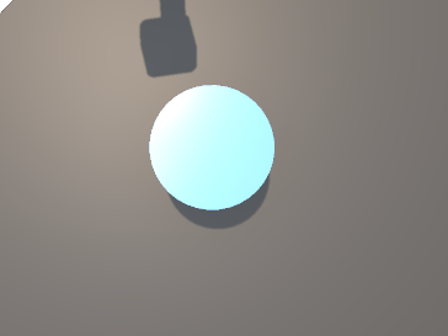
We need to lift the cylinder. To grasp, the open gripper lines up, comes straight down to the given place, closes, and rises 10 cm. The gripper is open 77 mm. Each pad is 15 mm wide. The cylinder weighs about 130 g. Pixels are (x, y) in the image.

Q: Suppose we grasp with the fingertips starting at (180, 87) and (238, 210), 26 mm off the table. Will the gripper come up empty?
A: No
